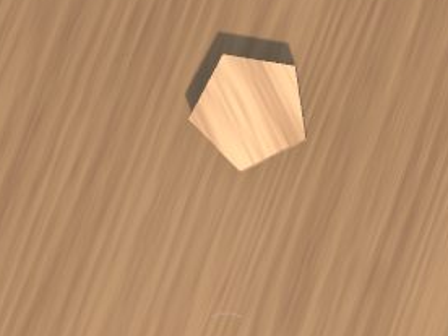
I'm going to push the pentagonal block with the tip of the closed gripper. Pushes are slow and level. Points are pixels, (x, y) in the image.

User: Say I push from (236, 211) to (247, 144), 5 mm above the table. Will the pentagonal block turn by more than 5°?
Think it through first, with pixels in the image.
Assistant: In the image, it goes mostly up.
The center of mass is at (252, 110).
The push's line passes through the center of mass.
Pushing up, through the center of mass, slides it with almost no turn.
Answer: No.
